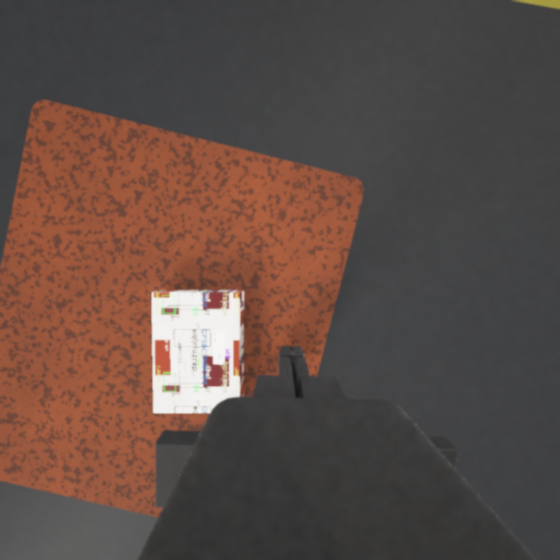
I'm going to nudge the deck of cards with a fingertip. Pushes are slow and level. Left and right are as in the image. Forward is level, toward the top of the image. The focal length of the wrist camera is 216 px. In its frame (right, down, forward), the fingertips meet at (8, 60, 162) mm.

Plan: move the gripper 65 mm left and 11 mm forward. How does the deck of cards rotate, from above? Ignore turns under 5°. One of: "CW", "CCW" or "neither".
neither

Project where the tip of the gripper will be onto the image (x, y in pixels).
(204, 346)

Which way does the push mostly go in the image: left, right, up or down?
left

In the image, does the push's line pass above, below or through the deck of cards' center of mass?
Through it

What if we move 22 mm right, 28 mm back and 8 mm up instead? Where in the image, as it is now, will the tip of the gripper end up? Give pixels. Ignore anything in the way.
(321, 403)
